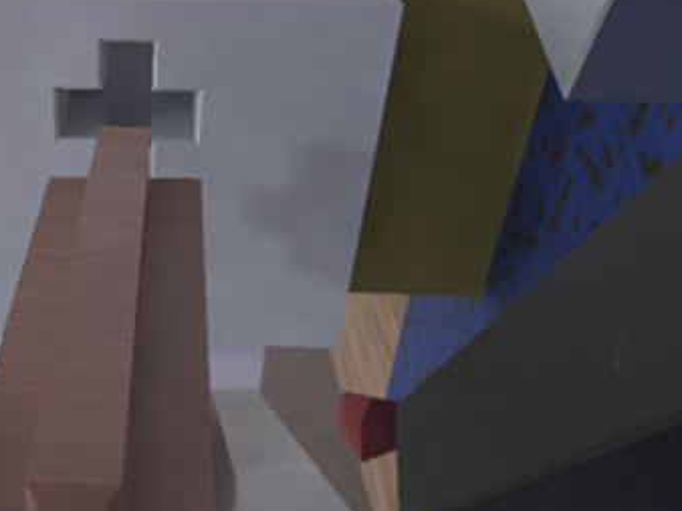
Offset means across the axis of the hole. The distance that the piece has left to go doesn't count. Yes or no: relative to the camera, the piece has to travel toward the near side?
Yes

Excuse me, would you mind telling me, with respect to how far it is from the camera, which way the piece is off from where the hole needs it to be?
Too far from the camera

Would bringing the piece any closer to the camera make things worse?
No

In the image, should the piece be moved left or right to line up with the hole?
Left

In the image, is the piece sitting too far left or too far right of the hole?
Right

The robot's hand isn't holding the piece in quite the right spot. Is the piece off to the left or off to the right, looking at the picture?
It's off to the right.
